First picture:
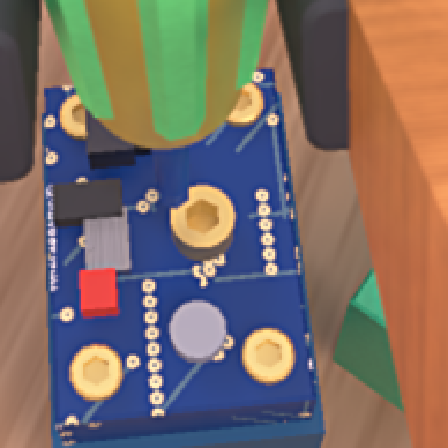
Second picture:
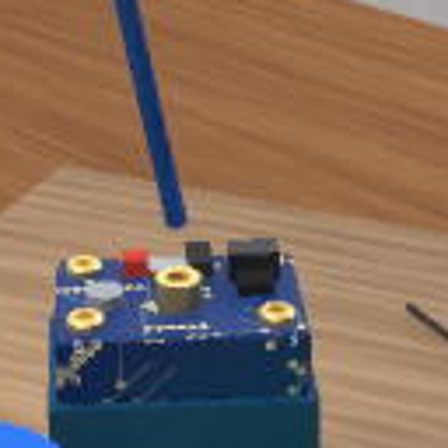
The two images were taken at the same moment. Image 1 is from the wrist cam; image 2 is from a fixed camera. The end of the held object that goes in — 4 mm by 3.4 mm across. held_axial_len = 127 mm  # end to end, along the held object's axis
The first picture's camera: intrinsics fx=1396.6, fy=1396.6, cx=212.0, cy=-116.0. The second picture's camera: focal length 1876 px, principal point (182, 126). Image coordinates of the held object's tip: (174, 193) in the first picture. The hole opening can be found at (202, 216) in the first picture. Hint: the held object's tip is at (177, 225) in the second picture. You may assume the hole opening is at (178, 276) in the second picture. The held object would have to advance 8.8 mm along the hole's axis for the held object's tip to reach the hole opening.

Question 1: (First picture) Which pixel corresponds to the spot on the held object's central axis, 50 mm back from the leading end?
(166, 105)
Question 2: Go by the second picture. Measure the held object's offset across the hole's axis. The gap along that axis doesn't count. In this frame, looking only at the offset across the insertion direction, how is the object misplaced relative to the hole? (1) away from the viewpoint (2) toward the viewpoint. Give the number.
1
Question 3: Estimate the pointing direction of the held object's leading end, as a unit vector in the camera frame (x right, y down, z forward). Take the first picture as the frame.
[-0.01, 0.37, 0.93]
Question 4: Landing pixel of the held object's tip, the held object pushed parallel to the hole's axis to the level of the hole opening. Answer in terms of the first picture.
(176, 217)
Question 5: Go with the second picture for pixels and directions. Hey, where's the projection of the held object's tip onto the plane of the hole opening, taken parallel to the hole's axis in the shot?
(178, 268)
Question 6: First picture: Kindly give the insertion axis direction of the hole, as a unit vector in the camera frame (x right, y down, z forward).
[0.00, 0.54, 0.84]
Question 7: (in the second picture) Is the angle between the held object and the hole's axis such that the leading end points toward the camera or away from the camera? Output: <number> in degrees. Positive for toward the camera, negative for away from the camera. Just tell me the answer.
-0.2
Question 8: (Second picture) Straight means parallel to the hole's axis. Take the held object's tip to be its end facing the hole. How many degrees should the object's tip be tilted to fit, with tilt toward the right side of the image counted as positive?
-11.0°
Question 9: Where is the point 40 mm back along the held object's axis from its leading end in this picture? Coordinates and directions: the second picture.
(130, 21)
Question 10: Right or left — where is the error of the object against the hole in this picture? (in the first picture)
Left
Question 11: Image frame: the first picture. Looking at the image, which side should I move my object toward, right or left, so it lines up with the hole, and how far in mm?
Right, 3.4 mm
